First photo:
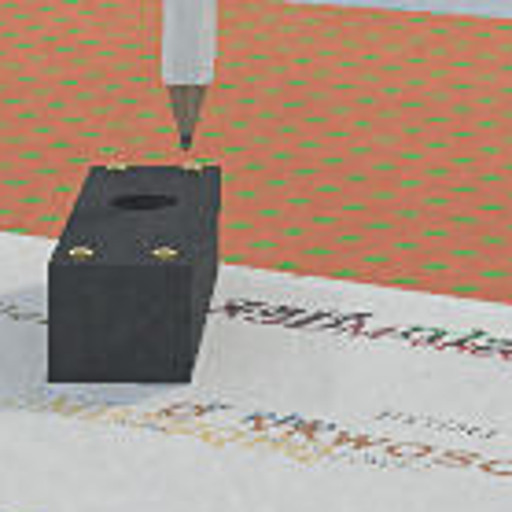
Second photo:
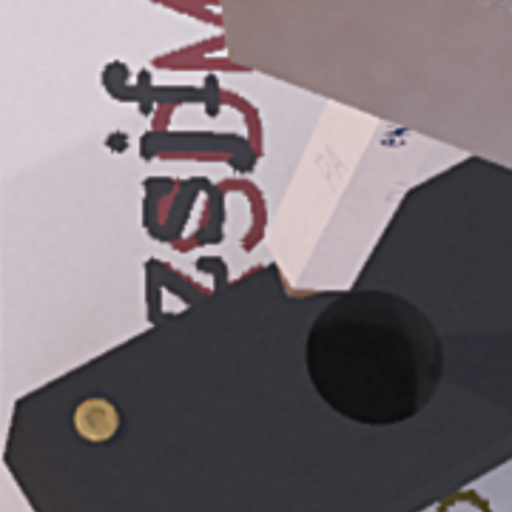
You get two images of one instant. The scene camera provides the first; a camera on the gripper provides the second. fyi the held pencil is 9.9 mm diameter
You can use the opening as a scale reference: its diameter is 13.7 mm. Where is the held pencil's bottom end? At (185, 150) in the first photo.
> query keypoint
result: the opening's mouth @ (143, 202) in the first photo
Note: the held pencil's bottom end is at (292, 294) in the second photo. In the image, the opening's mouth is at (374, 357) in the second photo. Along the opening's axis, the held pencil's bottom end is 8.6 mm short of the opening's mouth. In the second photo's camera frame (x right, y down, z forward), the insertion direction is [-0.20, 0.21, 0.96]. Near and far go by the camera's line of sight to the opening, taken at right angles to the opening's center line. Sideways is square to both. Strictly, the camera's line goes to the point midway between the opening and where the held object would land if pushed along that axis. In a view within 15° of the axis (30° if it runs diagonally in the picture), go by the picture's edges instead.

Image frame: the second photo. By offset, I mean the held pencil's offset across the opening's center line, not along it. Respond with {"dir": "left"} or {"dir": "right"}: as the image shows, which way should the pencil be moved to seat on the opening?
{"dir": "right"}
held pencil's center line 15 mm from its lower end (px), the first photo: (188, 72)
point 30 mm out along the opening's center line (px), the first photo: (145, 45)
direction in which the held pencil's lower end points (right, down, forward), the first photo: [0.04, 0.91, 0.42]
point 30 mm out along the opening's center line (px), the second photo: (443, 255)
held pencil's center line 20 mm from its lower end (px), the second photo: (332, 217)
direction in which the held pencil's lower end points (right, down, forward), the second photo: [-0.21, 0.23, 0.95]
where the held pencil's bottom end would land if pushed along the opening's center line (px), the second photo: (277, 322)
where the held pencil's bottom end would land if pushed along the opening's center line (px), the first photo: (184, 194)
